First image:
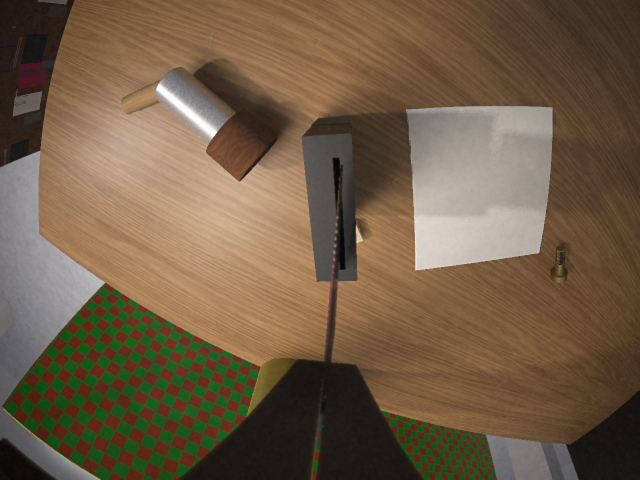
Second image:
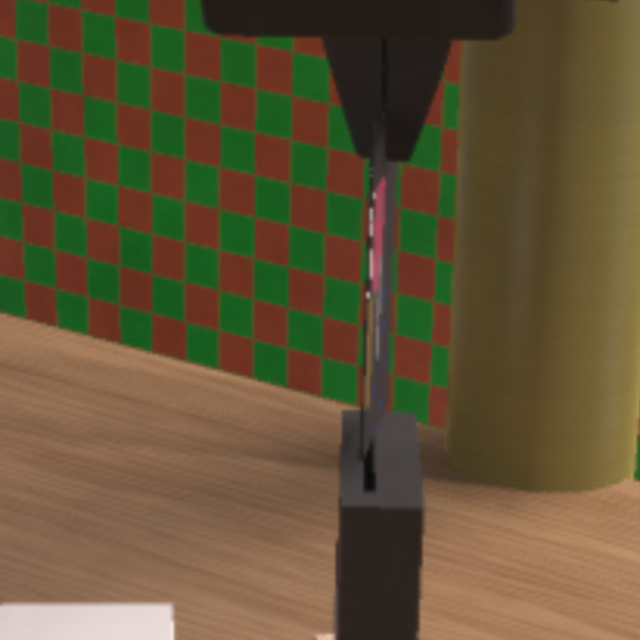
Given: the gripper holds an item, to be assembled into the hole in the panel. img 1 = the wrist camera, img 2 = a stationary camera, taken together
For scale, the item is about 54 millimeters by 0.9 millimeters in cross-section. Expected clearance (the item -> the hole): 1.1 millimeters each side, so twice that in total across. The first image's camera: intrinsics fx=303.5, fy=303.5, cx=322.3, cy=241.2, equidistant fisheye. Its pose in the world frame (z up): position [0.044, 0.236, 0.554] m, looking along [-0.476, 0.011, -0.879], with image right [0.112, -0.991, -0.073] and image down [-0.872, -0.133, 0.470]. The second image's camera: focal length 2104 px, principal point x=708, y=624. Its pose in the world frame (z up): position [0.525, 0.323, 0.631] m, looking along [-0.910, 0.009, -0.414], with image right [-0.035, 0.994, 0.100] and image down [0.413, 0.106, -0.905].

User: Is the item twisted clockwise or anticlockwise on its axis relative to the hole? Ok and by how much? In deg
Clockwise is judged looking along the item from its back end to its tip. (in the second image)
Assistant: Clockwise, 8 degrees
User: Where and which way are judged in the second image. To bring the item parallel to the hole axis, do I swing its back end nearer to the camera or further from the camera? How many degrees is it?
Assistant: Nearer, 3 degrees
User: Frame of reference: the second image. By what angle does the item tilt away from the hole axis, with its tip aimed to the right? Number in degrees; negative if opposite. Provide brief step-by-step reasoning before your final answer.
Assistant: Tip at x=373, y=431
50 mm back along its center line: x=381, y=248
If it were straight, that would be at x=380, y=251
The difference has a component of 0.4 px to the right
At about 3.88 px/mm, that's 0.4 / 3.88 = 0.1 mm
Its back end leans asin(0.1 / 50) = 0° that way
=> 0
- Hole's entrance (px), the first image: x=339, y=218
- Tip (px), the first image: x=336, y=224
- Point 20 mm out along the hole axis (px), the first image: x=338, y=238
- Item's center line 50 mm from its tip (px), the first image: x=331, y=301
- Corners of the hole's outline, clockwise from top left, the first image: x=332, y=157, x=339, y=157, x=345, y=269, x=339, y=269
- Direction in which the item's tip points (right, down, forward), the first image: [0.07, -0.51, 0.86]
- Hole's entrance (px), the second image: x=368, y=454
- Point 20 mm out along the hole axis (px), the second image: x=371, y=384
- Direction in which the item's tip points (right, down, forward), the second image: [-0.10, 0.92, 0.37]
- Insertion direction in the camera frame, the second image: [-0.10, 0.90, 0.41]
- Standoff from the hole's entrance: 6.4 mm
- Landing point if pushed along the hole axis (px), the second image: x=373, y=454
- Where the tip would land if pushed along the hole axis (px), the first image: x=337, y=218
